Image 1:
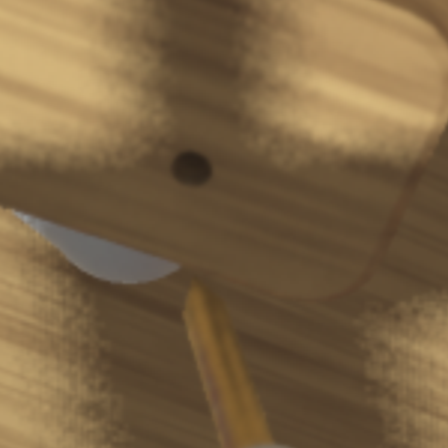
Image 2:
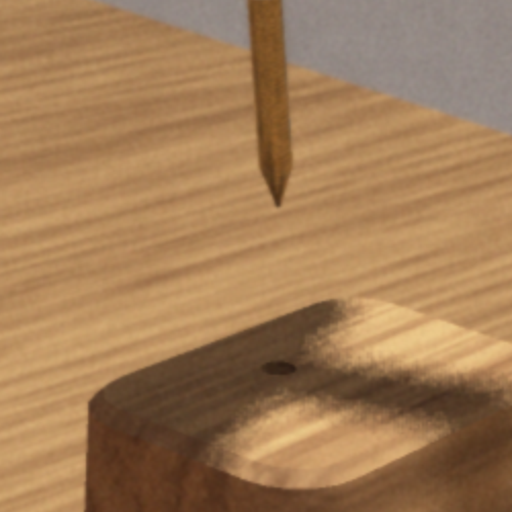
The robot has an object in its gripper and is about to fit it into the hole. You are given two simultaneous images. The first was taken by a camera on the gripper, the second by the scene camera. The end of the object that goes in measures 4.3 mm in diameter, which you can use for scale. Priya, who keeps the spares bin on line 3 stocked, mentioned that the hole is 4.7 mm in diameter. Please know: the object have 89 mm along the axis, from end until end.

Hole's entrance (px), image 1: (191, 169)
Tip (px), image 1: (194, 279)
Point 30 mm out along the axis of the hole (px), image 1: (149, 314)
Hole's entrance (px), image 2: (278, 368)
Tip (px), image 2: (278, 206)
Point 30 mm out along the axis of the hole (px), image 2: (289, 152)
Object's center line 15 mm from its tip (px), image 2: (272, 108)
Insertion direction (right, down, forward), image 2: [-0.10, 0.97, 0.23]
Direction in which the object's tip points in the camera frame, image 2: [-0.05, 0.87, 0.50]
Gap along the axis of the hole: 23.7 mm
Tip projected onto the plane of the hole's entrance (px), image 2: (269, 378)
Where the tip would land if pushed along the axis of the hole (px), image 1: (223, 168)

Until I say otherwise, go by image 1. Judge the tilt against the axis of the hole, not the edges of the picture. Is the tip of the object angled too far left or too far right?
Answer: Too far left
